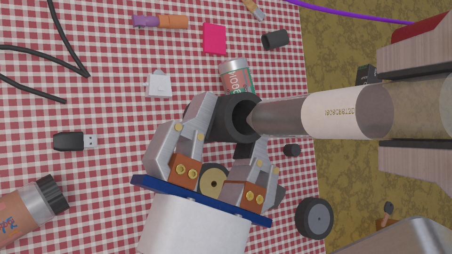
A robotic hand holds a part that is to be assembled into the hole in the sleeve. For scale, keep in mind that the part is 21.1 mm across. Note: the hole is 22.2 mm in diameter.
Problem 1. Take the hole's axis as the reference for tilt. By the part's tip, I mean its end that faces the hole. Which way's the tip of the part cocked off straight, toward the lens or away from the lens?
Away
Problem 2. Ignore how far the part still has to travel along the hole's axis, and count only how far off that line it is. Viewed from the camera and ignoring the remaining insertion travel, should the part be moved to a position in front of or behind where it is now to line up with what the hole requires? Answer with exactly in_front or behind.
behind
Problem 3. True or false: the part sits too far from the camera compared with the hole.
False
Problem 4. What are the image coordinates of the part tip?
(249, 119)
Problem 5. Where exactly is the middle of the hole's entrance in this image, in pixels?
(247, 117)
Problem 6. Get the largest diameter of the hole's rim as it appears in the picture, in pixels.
36 px
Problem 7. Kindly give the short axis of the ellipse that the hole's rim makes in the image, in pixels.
30 px
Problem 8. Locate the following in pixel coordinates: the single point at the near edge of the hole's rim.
(231, 118)
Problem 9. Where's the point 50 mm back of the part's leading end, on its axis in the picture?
(304, 116)
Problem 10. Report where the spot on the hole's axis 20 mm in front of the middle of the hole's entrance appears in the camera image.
(266, 116)
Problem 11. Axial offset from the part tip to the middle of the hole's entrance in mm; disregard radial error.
4.6 mm
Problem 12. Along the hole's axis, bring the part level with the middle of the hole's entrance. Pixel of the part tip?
(245, 120)
